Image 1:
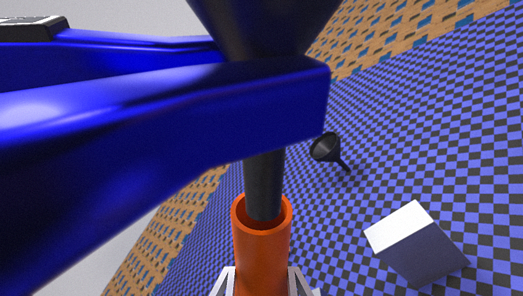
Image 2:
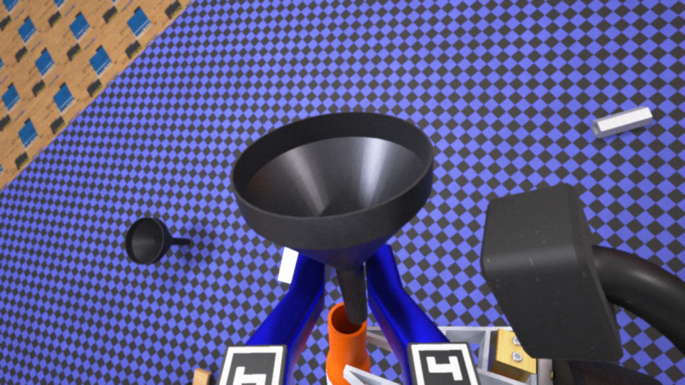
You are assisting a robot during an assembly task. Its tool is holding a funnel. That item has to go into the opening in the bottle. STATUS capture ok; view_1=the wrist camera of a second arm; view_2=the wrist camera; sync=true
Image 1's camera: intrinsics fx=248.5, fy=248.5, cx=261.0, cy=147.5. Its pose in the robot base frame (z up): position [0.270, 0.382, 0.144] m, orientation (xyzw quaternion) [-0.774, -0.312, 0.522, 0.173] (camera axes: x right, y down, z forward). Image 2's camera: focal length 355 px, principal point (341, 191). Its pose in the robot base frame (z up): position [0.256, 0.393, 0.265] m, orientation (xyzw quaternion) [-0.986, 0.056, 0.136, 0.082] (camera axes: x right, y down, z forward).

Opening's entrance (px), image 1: (261, 209)
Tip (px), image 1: (263, 209)
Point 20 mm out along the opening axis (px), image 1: (261, 150)
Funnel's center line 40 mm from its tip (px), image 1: (264, 40)
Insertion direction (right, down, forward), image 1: [0.00, 0.84, 0.54]
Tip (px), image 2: (357, 315)
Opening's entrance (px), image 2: (347, 318)
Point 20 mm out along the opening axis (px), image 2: (347, 291)
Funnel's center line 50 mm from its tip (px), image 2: (342, 229)
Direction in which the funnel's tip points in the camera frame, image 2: [0.13, 0.80, 0.58]
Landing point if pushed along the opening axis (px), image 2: (357, 321)
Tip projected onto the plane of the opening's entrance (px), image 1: (263, 222)
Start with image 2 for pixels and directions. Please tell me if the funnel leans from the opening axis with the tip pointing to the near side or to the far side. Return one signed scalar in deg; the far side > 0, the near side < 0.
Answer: -2.5
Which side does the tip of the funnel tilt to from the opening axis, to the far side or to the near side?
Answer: Near side
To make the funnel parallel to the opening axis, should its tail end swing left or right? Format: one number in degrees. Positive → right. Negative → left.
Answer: 6.4
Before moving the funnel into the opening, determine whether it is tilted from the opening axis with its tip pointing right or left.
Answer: Right
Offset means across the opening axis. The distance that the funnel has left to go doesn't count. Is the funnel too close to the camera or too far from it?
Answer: Too close
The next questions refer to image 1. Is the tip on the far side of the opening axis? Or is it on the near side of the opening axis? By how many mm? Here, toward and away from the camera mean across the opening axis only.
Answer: Near side, 4.6 mm
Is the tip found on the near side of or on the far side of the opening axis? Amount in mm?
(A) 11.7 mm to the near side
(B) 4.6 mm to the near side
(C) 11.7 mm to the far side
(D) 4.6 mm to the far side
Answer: B
